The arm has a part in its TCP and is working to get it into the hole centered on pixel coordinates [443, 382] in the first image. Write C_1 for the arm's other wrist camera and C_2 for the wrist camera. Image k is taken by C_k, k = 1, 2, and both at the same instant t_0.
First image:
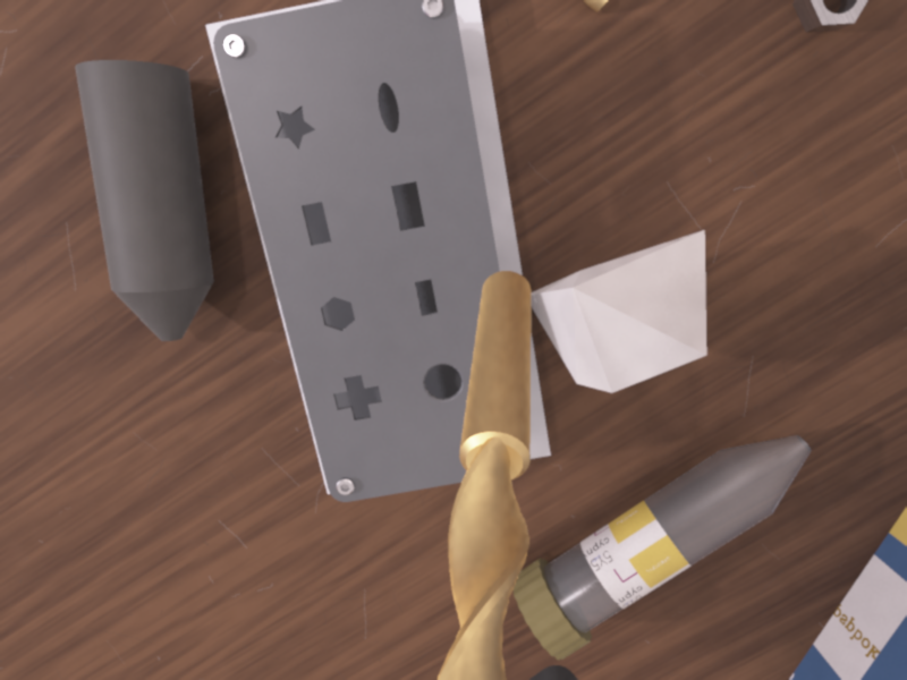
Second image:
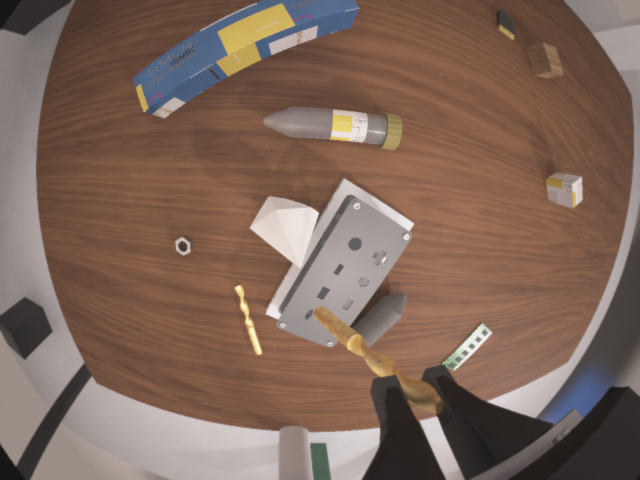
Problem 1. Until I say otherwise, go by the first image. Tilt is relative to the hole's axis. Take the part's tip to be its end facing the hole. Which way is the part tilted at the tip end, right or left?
Right
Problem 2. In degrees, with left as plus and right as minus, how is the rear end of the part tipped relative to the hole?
+6.7°
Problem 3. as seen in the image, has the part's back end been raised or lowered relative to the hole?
it's been lowered.
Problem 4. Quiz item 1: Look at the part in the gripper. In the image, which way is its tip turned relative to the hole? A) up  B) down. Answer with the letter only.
A
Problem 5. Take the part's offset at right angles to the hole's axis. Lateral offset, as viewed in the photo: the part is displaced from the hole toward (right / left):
Right
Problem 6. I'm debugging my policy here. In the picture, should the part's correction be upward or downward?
Downward
